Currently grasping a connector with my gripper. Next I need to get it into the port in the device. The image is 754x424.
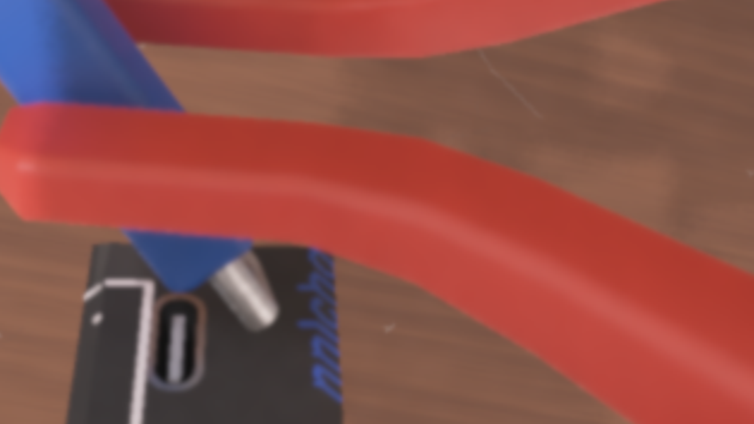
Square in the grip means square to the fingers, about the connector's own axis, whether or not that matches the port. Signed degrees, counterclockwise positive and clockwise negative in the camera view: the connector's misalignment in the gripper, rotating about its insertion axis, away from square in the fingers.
20°

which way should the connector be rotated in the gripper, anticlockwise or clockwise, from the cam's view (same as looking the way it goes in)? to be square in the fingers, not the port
clockwise

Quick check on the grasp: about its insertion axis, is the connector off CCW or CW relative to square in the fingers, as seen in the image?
CCW

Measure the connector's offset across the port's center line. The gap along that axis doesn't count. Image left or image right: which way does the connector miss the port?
Image right

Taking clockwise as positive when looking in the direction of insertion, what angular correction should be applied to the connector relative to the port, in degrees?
15°

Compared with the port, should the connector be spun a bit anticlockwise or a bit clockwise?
clockwise

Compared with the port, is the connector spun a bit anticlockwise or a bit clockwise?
anticlockwise

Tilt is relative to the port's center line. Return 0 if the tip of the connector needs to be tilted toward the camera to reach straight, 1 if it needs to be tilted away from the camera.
1

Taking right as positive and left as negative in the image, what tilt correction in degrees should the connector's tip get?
-32°

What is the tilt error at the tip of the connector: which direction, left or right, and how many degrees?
Right, 32°
